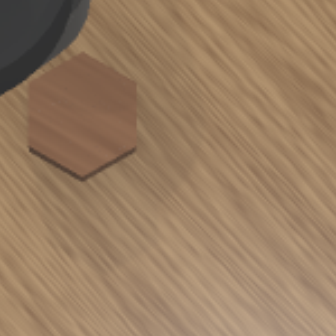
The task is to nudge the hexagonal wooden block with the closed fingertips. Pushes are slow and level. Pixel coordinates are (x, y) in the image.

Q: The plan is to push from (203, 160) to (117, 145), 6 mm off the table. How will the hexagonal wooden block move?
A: It slides, and turns clockwise by about 15° (seen from above).

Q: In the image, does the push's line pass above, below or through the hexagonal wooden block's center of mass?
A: Below it

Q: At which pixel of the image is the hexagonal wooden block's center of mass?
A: (82, 118)

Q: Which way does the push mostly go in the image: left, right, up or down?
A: left
